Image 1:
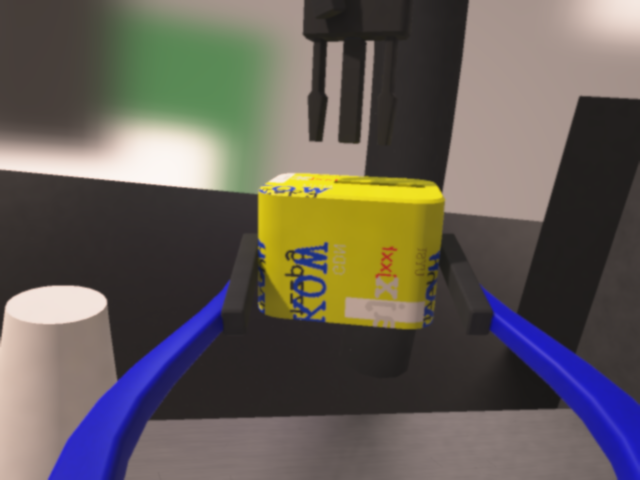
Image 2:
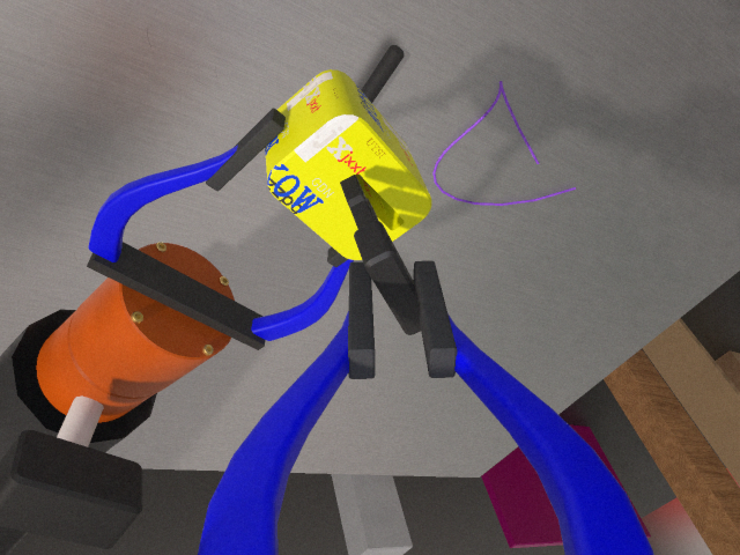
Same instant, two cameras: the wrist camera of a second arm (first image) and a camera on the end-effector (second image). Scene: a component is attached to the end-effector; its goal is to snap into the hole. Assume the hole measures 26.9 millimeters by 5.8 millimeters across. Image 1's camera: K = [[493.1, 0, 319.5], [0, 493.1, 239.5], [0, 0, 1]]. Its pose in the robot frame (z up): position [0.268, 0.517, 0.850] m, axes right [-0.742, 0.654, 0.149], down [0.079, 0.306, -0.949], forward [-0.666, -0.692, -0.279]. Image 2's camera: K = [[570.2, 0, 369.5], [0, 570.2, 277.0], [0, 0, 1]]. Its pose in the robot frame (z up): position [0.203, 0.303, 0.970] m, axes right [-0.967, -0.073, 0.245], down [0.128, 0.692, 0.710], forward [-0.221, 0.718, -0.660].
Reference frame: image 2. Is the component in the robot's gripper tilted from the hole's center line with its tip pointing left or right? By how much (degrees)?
4 degrees left
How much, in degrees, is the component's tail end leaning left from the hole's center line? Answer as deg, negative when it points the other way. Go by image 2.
-4
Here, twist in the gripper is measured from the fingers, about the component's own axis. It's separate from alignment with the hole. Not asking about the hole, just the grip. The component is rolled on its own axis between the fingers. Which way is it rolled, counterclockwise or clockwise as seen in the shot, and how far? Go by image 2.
Counterclockwise, 24°
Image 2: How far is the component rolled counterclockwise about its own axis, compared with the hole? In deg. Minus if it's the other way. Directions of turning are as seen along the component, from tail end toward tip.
-14
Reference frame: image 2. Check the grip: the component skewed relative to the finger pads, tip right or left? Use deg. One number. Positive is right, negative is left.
-12
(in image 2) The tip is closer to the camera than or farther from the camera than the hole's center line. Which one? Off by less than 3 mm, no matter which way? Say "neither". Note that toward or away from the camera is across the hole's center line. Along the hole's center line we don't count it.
Closer
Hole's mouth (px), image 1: (379, 184)
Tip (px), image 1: (349, 143)
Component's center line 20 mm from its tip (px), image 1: (353, 71)
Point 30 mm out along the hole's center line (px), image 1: (385, 78)
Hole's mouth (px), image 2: (375, 203)
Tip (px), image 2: (363, 207)
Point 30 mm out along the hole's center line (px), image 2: (394, 260)
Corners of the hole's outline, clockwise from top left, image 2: (343, 183), (357, 172), (405, 221), (392, 231)
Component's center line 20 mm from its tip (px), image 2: (379, 244)
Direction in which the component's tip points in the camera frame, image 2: [-0.23, -0.62, 0.75]
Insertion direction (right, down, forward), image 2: [-0.17, -0.65, 0.74]
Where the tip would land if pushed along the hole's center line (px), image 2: (357, 187)
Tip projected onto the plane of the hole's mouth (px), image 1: (347, 182)
